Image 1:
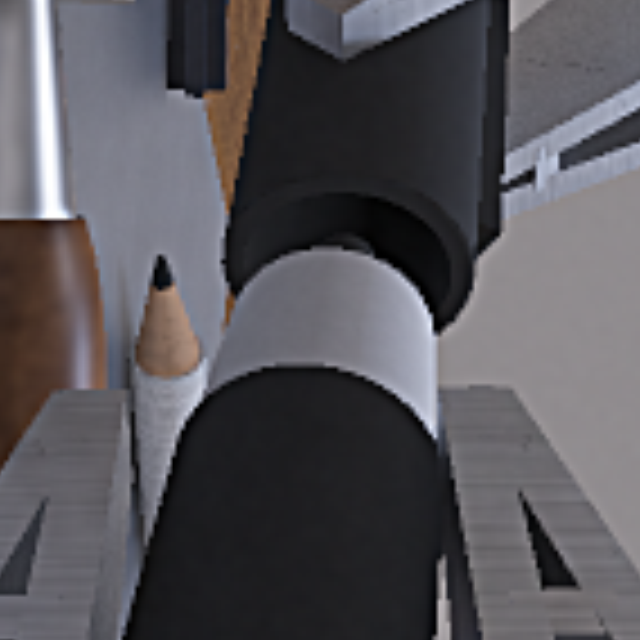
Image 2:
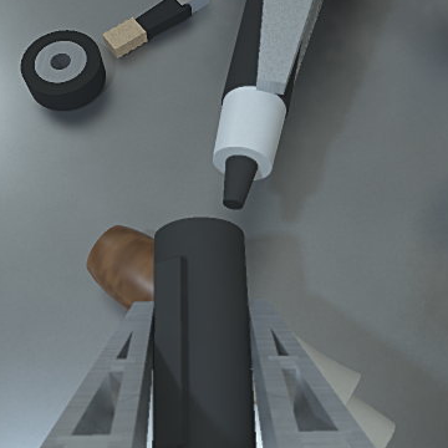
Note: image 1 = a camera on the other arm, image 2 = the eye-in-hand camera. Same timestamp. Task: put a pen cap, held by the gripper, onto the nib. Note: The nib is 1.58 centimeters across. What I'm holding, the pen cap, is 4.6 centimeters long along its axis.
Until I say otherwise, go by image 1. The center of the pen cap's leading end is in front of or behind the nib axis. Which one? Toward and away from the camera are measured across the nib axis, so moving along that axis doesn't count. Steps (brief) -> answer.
Image 1: leading end at (347, 271), nib at (344, 262)
Image 2: leading end at (199, 236), nib at (233, 204)
Let g be the gap along the axis, d the offset away from image 1's camera, and s the offset to the right in image 1
s ≈ 0.3 mm
In image 1 it looks -0.6 mm out along the axis: 0.49 g - 0.87 d = -0.6
In image 2 it looks 8.6 mm out along the axis: 0.88 g + 0.09 d - 0.46 s = 8.6
Solving: g = 9.3 mm, d = 5.9 mm
Answer: Behind

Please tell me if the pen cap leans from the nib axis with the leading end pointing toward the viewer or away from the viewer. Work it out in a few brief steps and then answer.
Leading end at (347, 271)
20 mm back along its center line: (366, 117)
If it were straight, that would be at (365, 163)
The difference has a component of 48.0 px toward the viewer
At about 10.24 px/mm, that's 48.0 / 10.24 = 4.7 mm
Its back end leans asin(4.7 / 20) = 14° that way, so its leading end points away from the viewer
Answer: Away
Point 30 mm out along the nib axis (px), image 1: (371, 99)
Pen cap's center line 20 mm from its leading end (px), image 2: (201, 322)
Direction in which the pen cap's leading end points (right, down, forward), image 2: [-0.01, -0.93, 0.38]
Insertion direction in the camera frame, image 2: [0.22, -0.91, 0.36]
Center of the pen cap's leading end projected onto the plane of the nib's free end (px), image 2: (207, 201)
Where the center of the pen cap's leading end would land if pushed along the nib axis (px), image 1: (337, 330)
